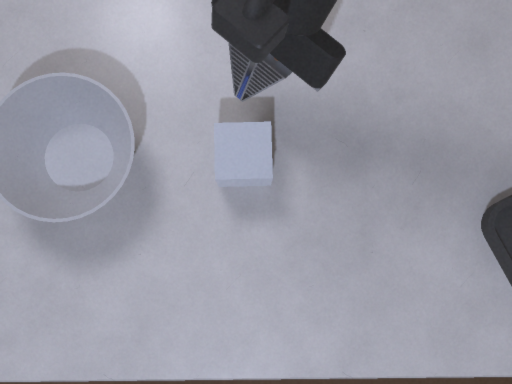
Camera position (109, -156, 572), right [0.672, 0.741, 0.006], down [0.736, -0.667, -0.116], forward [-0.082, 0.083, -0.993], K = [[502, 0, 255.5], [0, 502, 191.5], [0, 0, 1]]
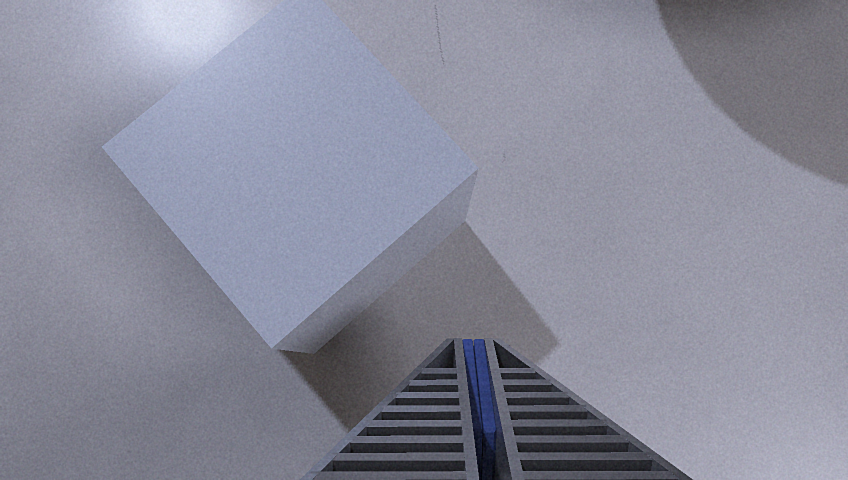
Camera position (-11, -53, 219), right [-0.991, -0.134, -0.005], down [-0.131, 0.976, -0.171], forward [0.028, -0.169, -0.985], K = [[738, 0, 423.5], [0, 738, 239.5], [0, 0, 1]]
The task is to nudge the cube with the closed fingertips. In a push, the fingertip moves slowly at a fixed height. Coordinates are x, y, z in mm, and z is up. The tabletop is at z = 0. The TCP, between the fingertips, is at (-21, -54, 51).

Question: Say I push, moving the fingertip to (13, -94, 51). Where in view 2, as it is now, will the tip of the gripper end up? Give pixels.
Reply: (346, 178)

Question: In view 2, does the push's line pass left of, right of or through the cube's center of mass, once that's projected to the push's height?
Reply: Right of it

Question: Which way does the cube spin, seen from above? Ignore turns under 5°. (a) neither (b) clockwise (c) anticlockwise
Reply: c

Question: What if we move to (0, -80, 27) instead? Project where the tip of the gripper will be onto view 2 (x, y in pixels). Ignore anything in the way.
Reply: (396, 258)

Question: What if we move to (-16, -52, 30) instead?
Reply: (444, 372)

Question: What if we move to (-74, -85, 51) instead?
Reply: (718, 262)

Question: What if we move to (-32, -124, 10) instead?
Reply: (530, 134)

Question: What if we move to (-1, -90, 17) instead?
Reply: (409, 227)

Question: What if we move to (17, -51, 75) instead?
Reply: (282, 355)
